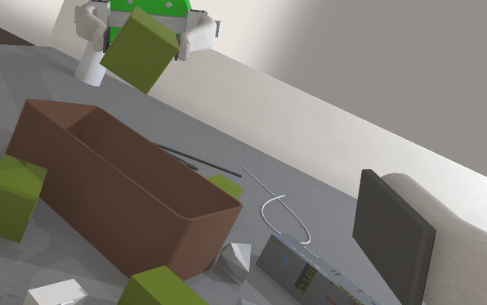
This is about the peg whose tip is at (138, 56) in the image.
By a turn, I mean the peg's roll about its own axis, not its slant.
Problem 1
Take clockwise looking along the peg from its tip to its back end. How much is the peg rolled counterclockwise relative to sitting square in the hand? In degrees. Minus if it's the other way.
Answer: -29
